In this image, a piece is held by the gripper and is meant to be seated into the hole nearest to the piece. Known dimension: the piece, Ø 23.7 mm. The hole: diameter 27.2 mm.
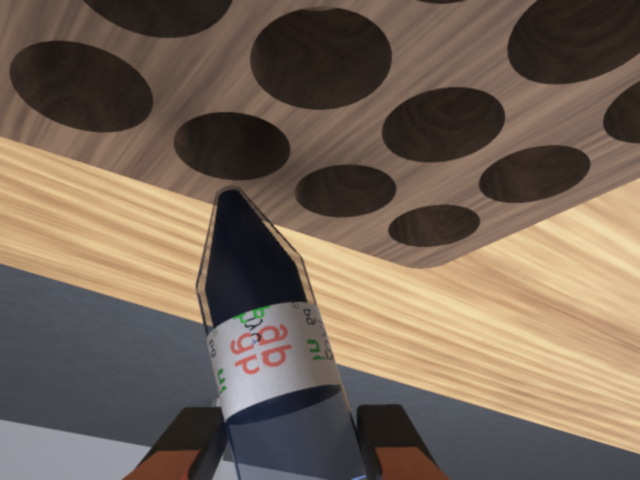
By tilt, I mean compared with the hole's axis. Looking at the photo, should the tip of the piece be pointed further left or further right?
It should be pointed further right.
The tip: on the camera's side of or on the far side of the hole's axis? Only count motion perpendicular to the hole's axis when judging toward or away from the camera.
far side
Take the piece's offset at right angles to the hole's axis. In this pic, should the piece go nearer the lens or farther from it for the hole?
Nearer
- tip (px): (228, 192)
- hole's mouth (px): (232, 149)
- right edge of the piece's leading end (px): (241, 190)
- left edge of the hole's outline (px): (173, 144)
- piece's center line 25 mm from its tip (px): (254, 291)
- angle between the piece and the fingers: 67 deg
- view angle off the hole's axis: 55 deg
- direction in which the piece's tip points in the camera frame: [-0.28, -0.87, 0.40]
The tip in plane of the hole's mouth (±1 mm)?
no
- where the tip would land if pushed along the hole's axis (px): (230, 153)
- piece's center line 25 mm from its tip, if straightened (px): (222, 295)
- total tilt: 16 deg
